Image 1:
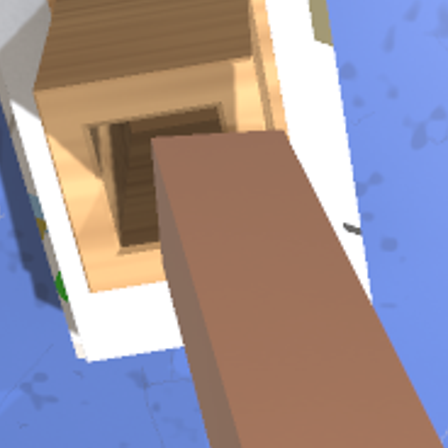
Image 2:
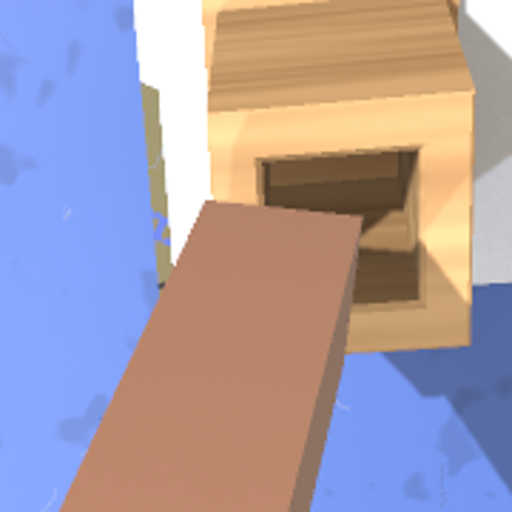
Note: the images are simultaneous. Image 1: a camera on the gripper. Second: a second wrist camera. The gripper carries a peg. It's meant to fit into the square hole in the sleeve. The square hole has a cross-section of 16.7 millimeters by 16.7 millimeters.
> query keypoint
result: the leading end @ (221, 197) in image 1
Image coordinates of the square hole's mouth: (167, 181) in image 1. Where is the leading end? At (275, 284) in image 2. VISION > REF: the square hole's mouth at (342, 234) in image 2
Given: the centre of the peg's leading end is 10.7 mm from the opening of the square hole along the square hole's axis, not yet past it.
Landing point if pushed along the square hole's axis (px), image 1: (220, 165)
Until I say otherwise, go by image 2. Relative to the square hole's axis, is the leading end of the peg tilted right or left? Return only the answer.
Right
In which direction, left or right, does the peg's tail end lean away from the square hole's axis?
Left
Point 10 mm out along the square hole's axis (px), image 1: (166, 212)
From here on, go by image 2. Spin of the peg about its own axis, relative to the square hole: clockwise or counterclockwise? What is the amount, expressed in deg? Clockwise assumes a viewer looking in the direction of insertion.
Clockwise, 8 degrees
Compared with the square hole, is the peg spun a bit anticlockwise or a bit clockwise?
clockwise
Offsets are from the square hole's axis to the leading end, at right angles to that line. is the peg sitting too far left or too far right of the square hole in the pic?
too far left
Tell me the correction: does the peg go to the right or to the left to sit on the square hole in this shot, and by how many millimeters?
To the right, 7 millimeters
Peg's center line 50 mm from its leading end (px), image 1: (290, 383)
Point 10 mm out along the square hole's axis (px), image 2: (345, 268)
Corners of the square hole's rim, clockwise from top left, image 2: (262, 164), (420, 151), (420, 302), (269, 313)
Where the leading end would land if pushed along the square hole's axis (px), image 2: (275, 248)
